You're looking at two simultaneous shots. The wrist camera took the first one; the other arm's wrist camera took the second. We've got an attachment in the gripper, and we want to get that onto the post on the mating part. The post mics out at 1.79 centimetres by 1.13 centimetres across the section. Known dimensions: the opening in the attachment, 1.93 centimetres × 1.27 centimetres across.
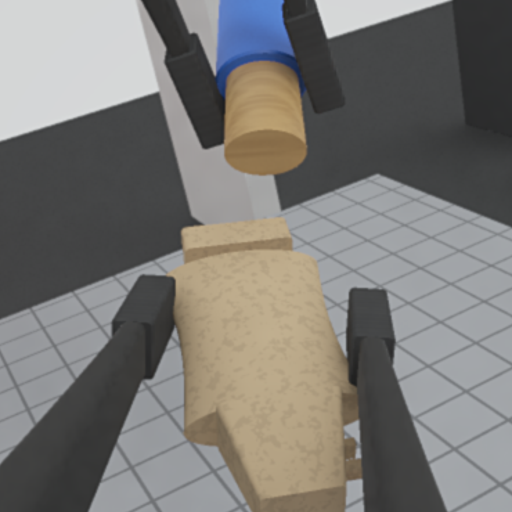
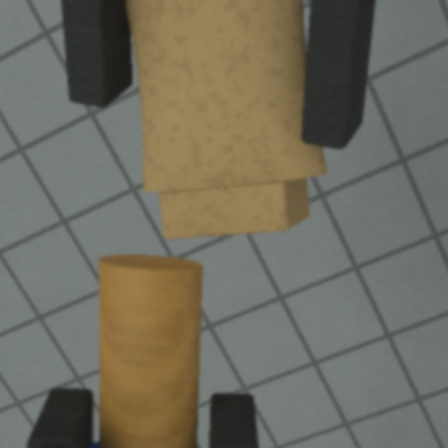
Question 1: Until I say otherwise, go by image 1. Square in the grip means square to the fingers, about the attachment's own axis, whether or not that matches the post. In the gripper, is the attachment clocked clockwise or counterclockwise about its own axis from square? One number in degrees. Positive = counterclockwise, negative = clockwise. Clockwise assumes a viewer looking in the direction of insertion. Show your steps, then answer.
Across its leading end, its midline runs from [183, 258] to [285, 246]
Square in the fingers, that would run from [183, 256] to [285, 247]
So it's rolled about 2° counterclockwise
So: 2
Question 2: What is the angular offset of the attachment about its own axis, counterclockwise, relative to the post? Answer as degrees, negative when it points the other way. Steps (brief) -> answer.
Across its leading end, its midline runs from [183, 258] to [285, 246]
Matched to the post, that would run from [183, 260] to [285, 244]
So it's rolled about 3° clockwise
So: -3
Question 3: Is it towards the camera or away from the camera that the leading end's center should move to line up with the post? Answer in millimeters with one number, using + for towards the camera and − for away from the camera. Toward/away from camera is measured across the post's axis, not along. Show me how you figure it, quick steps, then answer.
Image 1: leading end at [234, 252], post at [265, 152]
Image 2: leading end at [238, 227], post at [150, 262]
Let g be the gap along the axis, d the offset away from image 1's camera, and s the offset to the right in image 1
s ≈ -7.2 mm
In image 1 it looks 22.3 mm out along the axis: 0.5 g + 0.86 d + 0.03 s = 22.3
In image 2 it looks 6.6 mm out along the axis: 0.98 g + 0.2 d + 0.08 s = 6.6
Solving: g = 2.2 mm, d = 24.9 mm
So: 24.9
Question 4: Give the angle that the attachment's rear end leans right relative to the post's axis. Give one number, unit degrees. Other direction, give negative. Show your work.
Leading end at [234, 252]
50 mm back along its center line: [276, 408]
If it were straight, that would be at [233, 412]
The difference has a component of 43.0 px right
At about 5.39 px/mm, that's 43.0 / 5.39 = 8.0 mm
Its rear end leans asin(8.0 / 50) = 9° that way, so its leading end points left
So: 9
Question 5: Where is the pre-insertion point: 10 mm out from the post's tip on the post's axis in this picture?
[266, 177]
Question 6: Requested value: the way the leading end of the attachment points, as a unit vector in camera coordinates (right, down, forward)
[-0.21, -0.59, 0.78]
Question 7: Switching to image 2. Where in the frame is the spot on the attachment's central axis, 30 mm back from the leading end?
[219, 58]
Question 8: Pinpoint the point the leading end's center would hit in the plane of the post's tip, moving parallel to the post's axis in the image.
[237, 240]
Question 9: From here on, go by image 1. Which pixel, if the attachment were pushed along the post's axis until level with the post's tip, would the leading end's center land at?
[234, 246]
